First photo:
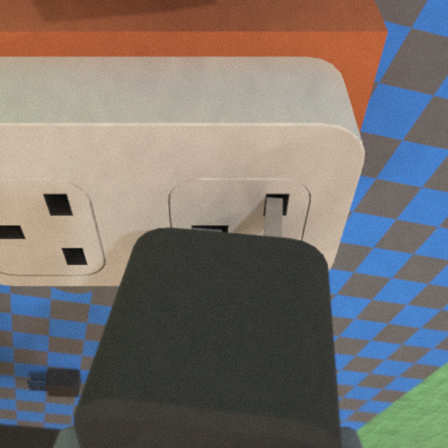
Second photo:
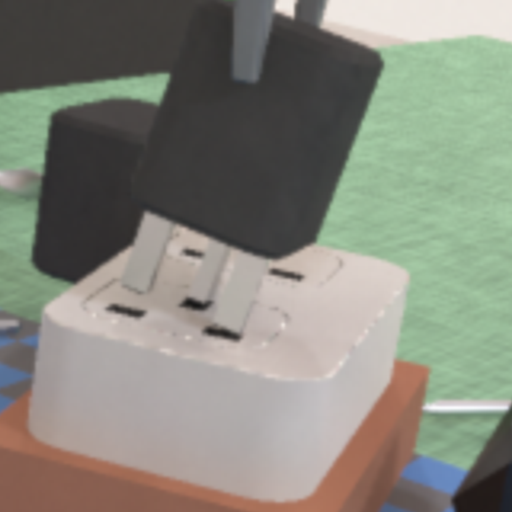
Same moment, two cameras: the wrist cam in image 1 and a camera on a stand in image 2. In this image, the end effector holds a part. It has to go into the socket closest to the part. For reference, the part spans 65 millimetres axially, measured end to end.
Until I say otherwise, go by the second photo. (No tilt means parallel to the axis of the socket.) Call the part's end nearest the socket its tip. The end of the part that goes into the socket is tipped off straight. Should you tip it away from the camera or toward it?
away
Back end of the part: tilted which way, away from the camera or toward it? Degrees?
Away from the camera, 5°
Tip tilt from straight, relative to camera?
5° toward the camera.
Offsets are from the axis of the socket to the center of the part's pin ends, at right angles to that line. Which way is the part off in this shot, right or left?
It's off to the right.
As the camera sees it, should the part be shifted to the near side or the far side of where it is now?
the near side
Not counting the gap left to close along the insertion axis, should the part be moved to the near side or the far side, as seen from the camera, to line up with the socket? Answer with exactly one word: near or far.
near
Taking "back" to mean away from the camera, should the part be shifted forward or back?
forward
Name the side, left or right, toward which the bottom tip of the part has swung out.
left
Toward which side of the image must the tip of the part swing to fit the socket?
Right
